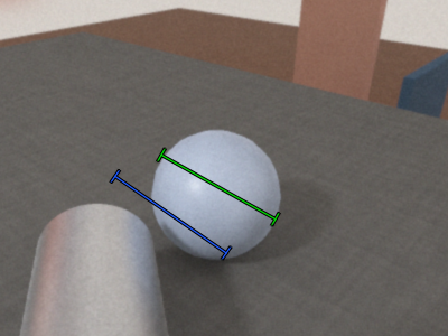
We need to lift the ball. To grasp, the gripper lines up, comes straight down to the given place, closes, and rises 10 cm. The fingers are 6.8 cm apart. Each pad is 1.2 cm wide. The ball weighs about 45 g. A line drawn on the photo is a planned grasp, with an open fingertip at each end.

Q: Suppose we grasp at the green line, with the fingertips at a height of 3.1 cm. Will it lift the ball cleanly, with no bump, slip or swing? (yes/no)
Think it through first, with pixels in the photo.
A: Open fingertips: [161, 154] and [275, 219]
Way in: clear.
The fingers overlap it by 2.1 cm from their tips.
Width at the pads: 5.0 cm
Once gripped, the pads press on it about 10° from head-on.
Weight: about 45 g
Center of mass: [215, 194], 0.1 cm horizontally from the middle of where it's gripped
The pads can hold that.
Answer: yes
